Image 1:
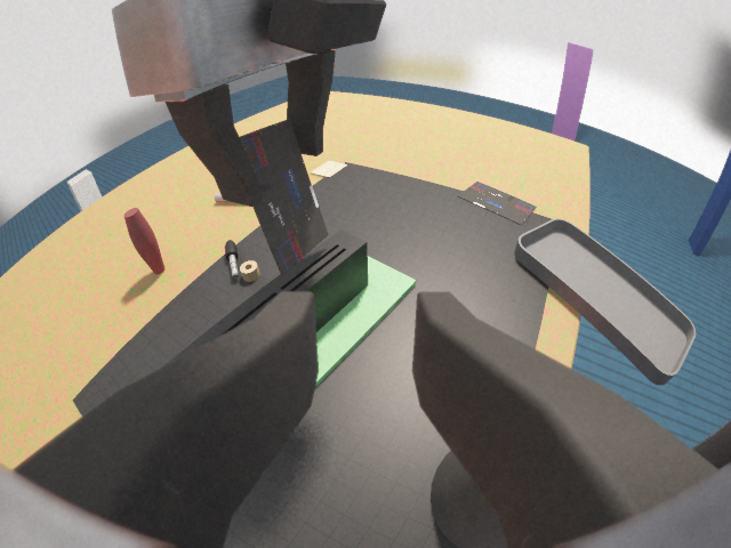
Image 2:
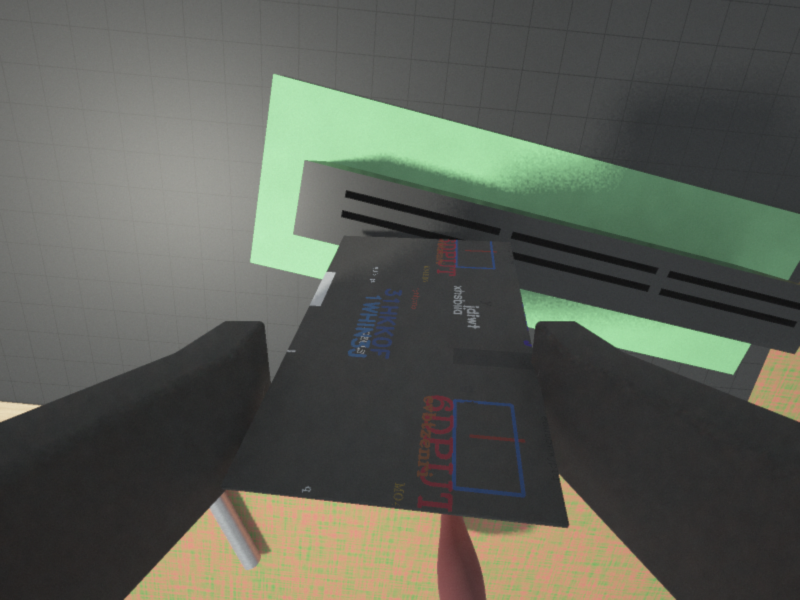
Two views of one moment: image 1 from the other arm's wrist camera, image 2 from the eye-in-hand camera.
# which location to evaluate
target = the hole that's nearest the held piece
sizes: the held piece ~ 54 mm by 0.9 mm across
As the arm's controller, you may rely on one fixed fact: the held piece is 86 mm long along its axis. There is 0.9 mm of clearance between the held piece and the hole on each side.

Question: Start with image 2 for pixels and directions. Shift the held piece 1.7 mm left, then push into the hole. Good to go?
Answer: No. Tilt the held piece's back end 6° right and 18° toward the top of the picture, pivoting on its tip. Roll it 14° clockwise, as seen from its back end. Then make that move, and push it straight in.
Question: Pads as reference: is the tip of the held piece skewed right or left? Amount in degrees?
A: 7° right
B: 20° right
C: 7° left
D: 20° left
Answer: A
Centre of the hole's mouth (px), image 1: (311, 265)
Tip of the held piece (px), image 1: (306, 253)
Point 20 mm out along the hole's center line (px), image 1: (307, 243)
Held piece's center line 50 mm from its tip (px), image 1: (280, 183)
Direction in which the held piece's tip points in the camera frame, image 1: [0.26, 0.84, 0.48]
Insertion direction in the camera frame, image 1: [0.03, 0.72, 0.69]
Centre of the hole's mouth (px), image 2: (418, 232)
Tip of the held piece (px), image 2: (425, 239)
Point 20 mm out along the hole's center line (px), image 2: (421, 242)
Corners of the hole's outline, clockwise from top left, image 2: (342, 209), (495, 247), (492, 254), (340, 217)
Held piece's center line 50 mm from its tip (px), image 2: (409, 345)
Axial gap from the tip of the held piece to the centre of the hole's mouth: 11.8 mm
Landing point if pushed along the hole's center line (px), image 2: (423, 233)
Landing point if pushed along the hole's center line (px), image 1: (309, 267)
